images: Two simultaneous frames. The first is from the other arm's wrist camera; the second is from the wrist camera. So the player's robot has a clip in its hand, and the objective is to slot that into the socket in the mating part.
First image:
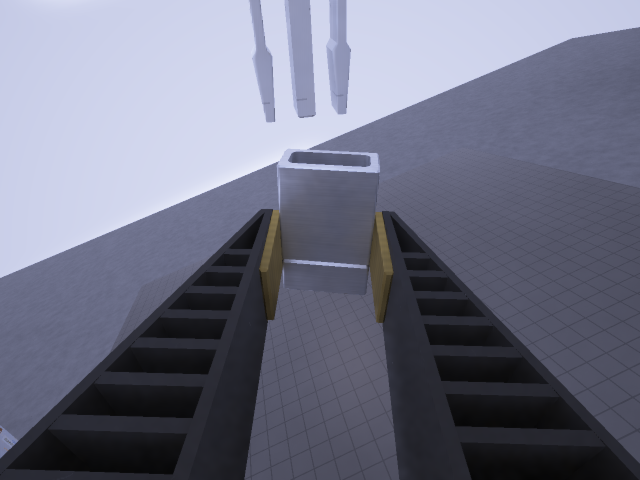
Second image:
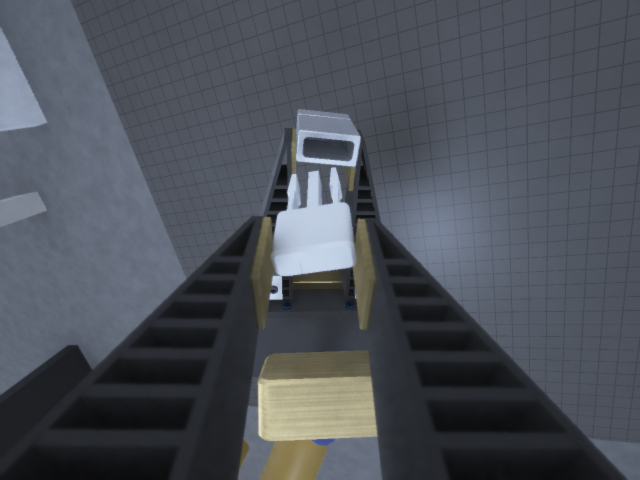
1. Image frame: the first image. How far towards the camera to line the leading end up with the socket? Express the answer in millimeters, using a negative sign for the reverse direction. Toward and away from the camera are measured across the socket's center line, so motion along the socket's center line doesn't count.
-6.8
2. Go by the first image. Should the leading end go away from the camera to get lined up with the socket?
yes
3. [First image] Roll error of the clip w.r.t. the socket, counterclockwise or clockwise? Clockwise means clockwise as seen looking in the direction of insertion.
counterclockwise
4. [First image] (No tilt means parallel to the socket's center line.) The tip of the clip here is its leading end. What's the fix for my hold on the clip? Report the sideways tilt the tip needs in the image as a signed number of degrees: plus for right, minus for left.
-3°
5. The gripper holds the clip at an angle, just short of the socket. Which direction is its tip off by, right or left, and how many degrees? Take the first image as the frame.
Right, 3 degrees
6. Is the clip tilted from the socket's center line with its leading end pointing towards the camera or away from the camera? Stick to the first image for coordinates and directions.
away
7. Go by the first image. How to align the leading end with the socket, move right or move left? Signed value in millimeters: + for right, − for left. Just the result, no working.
5.7
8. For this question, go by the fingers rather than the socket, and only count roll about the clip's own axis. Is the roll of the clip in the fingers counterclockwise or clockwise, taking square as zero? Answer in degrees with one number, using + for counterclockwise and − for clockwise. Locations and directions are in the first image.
11
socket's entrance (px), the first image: (329, 158)
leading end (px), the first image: (304, 112)
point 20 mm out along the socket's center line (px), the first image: (332, 66)
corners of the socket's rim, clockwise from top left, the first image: (292, 151), (370, 155), (370, 167), (286, 162)
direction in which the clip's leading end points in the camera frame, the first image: [0.04, 0.78, 0.63]
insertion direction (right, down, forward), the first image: [-0.01, 0.84, 0.55]
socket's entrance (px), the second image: (328, 149)
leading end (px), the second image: (315, 178)
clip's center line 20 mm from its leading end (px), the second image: (314, 208)
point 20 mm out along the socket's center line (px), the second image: (333, 168)
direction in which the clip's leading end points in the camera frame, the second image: [0.00, -0.61, 0.79]
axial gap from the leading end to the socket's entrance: 12.2 mm
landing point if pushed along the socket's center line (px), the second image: (313, 166)
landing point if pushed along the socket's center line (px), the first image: (305, 169)
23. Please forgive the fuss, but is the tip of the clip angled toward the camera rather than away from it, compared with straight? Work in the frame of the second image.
Yes
